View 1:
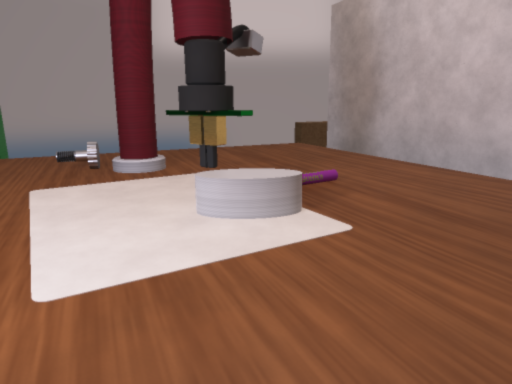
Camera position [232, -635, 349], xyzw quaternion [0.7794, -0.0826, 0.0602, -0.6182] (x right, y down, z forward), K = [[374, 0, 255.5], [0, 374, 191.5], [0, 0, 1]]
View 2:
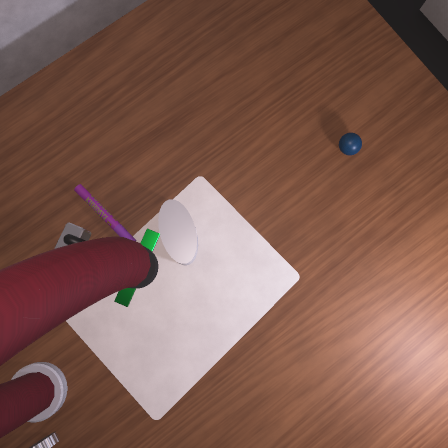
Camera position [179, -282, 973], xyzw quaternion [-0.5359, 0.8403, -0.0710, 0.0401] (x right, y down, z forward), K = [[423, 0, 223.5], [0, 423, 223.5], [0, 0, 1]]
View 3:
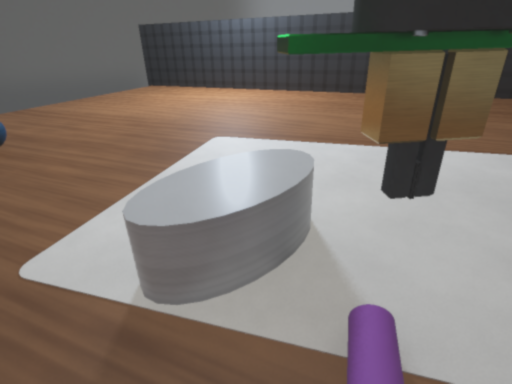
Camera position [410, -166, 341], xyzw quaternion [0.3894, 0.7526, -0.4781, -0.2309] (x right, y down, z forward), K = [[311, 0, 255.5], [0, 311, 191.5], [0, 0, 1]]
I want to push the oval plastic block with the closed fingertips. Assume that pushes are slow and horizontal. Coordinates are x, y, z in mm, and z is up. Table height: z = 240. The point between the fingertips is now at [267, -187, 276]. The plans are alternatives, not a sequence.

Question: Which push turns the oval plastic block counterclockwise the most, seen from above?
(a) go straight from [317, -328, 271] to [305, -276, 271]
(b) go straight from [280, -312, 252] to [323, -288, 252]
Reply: (b)

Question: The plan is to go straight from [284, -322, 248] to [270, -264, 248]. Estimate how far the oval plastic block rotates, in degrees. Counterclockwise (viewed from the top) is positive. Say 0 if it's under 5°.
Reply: -30

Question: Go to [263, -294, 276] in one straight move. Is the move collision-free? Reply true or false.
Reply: false

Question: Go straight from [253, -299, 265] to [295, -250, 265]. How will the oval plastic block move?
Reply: It slides, and turns clockwise by about 30° (seen from above).

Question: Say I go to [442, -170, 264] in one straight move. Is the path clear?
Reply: Yes

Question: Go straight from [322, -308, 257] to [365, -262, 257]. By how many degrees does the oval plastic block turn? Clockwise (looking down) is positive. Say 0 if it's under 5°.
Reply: -25

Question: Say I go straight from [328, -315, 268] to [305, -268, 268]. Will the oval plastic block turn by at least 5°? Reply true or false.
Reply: false

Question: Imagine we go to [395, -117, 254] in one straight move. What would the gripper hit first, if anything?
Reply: Nothing

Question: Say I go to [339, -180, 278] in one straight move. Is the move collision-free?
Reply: Yes
